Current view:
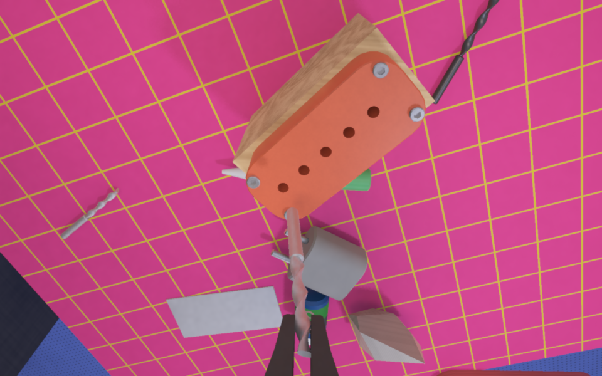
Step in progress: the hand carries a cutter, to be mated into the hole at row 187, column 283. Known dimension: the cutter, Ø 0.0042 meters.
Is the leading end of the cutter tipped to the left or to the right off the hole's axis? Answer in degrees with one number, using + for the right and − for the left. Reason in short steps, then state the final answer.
Leading end at [292, 211]
50 mm back along its center line: [302, 324]
If it were straight, that would be at [283, 323]
The difference has a component of 18.9 px to the right
At about 4.16 px/mm, that's 18.9 / 4.16 = 4.5 mm
Its rear end leans asin(4.5 / 50) = 5° that way, so its leading end points to the left
Answer: -5
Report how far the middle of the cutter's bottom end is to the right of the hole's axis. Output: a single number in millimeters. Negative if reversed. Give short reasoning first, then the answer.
Leading end at [292, 211], hole at [283, 187]
Gap along the axis ≈ 17.8 mm
Pushed straight in, it lands at [294, 187]
Its miss has a component of 11.0 px to the right
Scale that way ≈ 2.54 px/mm
Offset = 11.0 / 2.54 = 4.3 mm
Answer: 4.3
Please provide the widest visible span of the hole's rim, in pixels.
11 px
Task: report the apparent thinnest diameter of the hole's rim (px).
10 px
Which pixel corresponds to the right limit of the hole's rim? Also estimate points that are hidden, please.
[288, 188]
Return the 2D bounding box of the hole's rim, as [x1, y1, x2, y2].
[277, 182, 288, 192]
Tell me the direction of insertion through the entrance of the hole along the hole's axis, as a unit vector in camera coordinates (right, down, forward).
[0.02, -0.48, 0.88]
